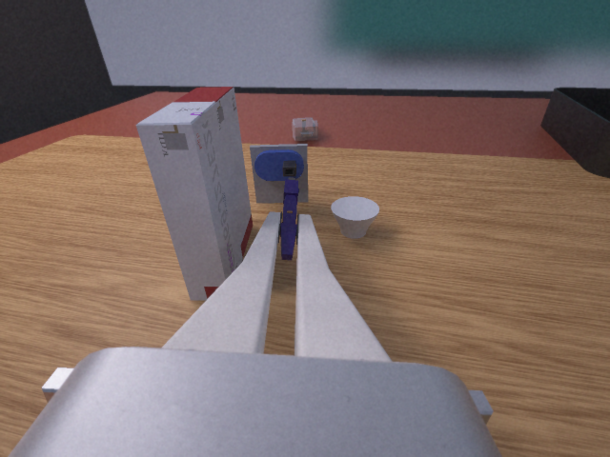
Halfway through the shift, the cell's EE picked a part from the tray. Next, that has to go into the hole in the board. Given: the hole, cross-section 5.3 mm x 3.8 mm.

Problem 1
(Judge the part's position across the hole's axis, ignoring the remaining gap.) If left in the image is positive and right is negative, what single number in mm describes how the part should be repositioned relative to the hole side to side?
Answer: +2.2 mm
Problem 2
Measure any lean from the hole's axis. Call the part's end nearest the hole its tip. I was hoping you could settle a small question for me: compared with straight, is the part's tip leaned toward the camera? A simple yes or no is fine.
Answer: No
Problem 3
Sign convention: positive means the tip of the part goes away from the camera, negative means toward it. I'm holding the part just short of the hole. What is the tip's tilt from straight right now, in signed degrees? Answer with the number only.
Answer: 2
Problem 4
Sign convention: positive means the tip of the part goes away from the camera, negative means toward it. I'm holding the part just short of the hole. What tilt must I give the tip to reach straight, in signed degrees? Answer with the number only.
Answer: -2
